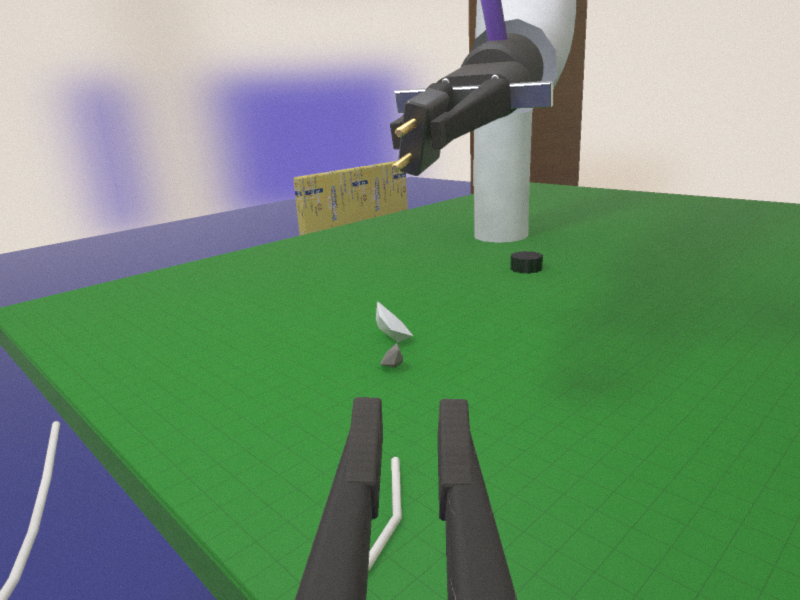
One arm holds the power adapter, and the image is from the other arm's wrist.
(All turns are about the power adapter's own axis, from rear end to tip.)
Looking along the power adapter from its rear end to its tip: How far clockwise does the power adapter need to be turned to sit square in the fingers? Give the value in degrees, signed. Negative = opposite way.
16
